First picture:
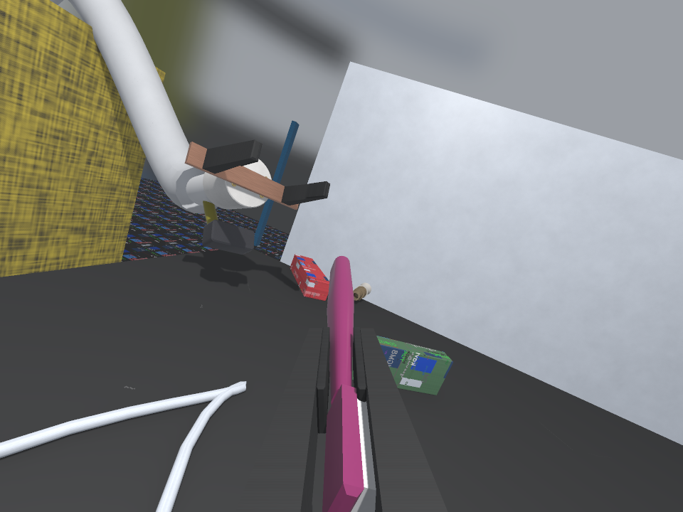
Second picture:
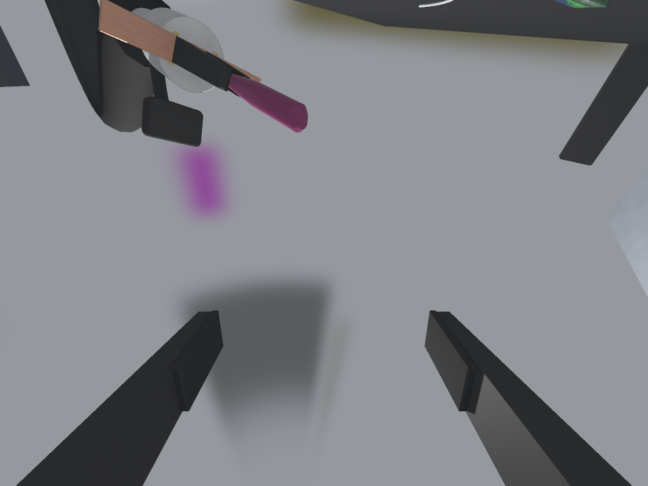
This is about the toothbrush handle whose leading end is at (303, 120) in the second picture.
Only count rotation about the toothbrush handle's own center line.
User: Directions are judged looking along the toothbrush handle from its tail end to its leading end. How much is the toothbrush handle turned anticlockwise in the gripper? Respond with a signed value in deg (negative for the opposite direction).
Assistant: -21.2

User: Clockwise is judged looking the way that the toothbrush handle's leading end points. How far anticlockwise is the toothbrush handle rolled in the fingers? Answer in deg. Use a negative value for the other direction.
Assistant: -21.2

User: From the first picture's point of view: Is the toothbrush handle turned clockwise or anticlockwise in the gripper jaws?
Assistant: Clockwise
